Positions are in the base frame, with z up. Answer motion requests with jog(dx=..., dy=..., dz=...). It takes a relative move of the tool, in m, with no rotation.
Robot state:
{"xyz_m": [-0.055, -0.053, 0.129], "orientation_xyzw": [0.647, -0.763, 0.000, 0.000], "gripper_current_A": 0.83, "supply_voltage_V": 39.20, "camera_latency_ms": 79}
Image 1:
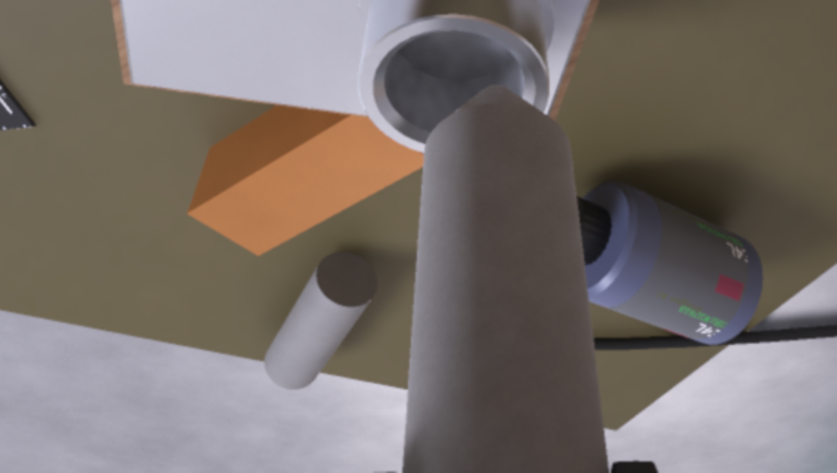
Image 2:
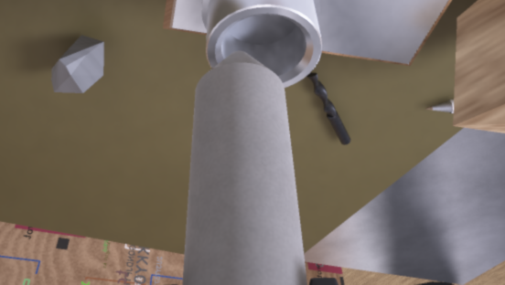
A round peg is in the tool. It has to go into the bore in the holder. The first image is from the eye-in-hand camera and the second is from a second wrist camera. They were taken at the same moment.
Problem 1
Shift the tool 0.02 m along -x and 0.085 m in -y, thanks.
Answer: jog(dx=-0.020, dy=-0.085, dz=0.000)
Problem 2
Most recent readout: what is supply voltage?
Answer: 39.20 V
